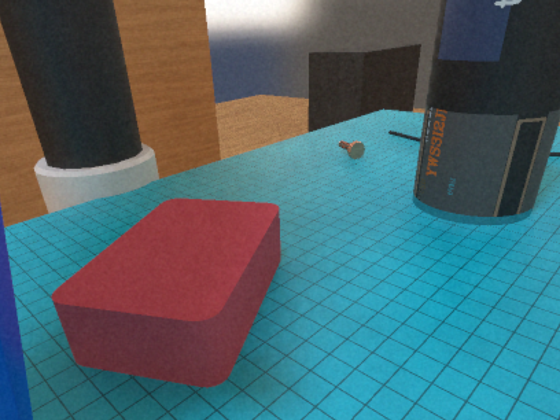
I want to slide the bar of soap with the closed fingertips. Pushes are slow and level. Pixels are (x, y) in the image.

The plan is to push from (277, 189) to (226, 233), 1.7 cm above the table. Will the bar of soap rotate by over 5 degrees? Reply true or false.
false
